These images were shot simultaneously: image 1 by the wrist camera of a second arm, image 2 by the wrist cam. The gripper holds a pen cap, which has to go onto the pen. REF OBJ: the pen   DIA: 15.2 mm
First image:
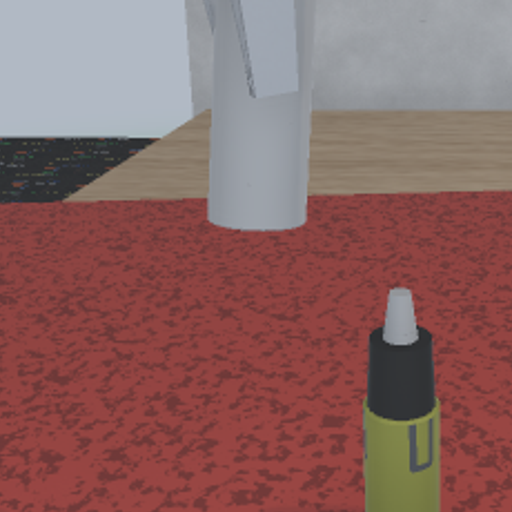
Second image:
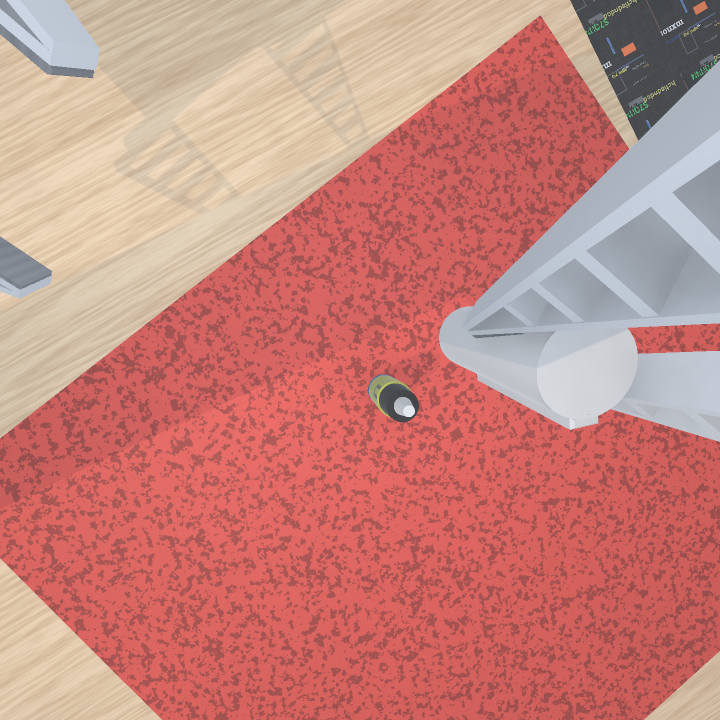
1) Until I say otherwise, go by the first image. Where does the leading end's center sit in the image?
[257, 220]
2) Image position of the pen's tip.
[400, 292]
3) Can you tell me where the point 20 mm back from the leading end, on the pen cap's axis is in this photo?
[261, 115]
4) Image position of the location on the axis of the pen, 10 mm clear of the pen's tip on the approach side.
[399, 247]
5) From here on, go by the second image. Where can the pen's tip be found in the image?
[409, 411]
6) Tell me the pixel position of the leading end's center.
[467, 336]
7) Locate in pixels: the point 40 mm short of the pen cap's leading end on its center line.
[556, 359]
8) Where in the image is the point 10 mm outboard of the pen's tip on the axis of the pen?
[416, 417]
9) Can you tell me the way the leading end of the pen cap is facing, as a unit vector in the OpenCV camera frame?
[-0.10, -0.18, 0.98]
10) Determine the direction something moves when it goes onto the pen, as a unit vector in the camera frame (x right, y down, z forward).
[-0.09, -0.04, 1.00]
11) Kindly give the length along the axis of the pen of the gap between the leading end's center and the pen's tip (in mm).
21 mm
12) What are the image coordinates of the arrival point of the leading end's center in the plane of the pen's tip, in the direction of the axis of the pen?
[443, 337]
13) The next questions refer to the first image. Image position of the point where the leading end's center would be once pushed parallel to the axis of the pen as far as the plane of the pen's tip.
[262, 324]
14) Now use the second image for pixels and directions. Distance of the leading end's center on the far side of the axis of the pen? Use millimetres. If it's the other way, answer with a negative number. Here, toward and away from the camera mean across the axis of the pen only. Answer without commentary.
4
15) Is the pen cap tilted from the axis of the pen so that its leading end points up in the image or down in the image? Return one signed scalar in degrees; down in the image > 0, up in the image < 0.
-8
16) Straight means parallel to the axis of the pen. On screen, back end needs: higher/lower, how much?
Higher, 8°
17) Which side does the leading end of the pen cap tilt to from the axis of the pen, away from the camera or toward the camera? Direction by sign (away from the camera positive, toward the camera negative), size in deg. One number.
-3
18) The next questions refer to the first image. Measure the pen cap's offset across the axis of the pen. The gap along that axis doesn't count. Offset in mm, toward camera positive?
13 mm
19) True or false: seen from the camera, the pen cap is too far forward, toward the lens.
True
